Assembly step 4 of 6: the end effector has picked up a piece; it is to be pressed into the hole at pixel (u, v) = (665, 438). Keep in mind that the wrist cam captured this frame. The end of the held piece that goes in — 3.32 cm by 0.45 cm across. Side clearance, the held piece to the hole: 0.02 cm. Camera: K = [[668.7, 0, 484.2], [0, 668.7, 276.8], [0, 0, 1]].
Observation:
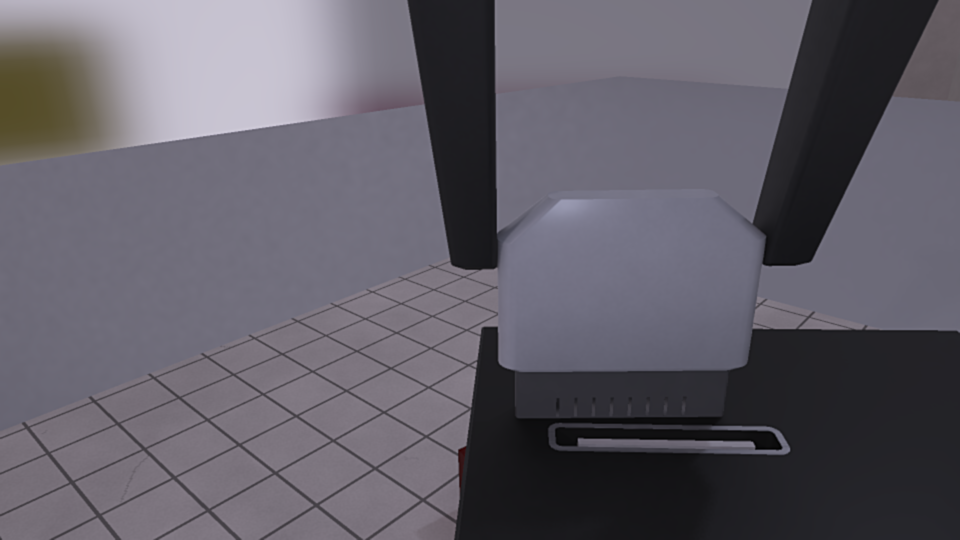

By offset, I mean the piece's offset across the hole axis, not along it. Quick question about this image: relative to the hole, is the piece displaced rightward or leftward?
It's displaced leftward.
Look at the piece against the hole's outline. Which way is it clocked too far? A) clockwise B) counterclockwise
B
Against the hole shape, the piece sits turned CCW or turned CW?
CCW
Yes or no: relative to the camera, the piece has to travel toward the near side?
Yes
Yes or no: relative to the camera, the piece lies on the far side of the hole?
Yes
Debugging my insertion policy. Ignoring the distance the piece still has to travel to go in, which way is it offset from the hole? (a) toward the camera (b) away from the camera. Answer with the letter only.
b
